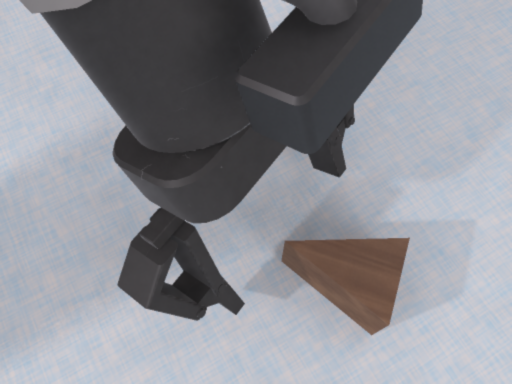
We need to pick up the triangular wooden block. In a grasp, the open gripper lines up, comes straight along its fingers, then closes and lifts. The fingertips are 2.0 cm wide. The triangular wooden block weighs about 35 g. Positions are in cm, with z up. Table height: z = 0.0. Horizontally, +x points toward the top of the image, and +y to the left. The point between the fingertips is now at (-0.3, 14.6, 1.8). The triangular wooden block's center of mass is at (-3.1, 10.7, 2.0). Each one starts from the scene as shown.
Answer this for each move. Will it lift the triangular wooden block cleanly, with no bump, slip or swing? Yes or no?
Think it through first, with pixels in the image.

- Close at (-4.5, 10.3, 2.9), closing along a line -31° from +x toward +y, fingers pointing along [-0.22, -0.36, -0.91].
Open fingertips: (325, 379) and (402, 225)
Their height above the table: 2.9 cm
Way in: clear.
The fingers overlap it by 1.6 cm from their tips.
Width at the pads: 4.7 cm
Once gripped, the pads press on it about 10° from head-on.
Weight: about 35 g
Center of mass: (353, 275)
The pads can hold that.
Answer: Yes

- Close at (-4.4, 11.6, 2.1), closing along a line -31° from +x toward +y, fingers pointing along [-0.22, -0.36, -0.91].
Open fingertips: (297, 380) and (376, 230)
Their height above the table: 2.1 cm
Way in: clear.
The fingers overlap it by 2.5 cm from their tips.
Width at the pads: 3.6 cm
Once gripped, the pads press on it about 20° from head-on.
Weight: about 35 g
Center of mass: (353, 275)
The pads can hold that.
Answer: Yes

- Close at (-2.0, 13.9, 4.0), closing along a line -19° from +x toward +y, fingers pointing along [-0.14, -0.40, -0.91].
Open fingertips: (269, 333) and (320, 170)
Their height above the table: 4.0 cm
Way in: clear.
The fingers overlap it by 0.2 cm from their tips.
They meet a corner or a slope.
That's too steep for friction to hold.
Answer: No
